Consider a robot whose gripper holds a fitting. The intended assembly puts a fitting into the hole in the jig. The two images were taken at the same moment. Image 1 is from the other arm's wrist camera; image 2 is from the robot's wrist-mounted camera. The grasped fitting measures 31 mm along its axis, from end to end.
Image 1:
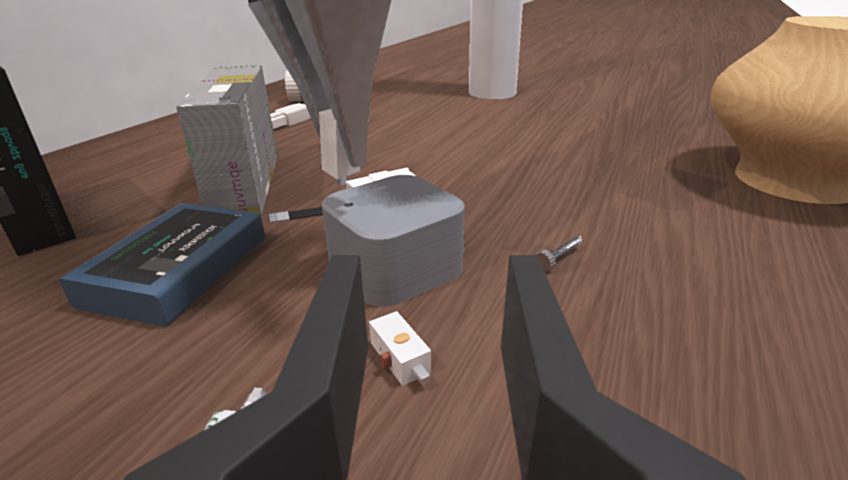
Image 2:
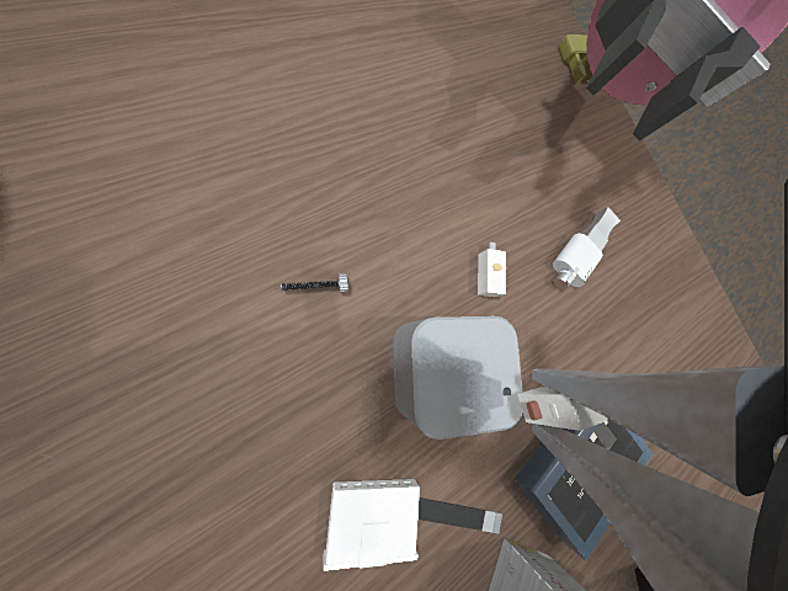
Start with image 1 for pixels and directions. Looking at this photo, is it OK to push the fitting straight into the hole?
Not yet. Swing the fitting's rear end 4.1 degrees left and 7.9 degrees farther from the camera, pivoting on its leading end. Twist it 8.3 degrees clockwise, as seen from its rear end. Shift the fitting 2.1 mm right and 2.3 mm closer to the camera. Then push it straight in.
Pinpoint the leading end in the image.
(341, 183)
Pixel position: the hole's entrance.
(348, 204)
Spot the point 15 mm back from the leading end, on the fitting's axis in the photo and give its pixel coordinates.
(340, 150)
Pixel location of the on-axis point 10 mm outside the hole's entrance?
(346, 182)
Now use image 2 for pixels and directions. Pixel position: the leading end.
(523, 403)
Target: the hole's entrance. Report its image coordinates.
(507, 392)
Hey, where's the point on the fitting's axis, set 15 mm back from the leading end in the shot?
(550, 405)
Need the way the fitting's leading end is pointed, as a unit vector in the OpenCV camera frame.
[-0.26, 0.30, 0.92]
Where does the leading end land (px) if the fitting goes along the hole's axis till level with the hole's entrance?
(509, 399)
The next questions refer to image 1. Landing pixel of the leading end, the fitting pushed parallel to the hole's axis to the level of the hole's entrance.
(343, 202)
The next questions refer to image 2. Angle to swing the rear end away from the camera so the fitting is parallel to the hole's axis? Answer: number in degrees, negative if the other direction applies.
3.0
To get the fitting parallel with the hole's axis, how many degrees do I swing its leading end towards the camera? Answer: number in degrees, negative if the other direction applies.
3.0
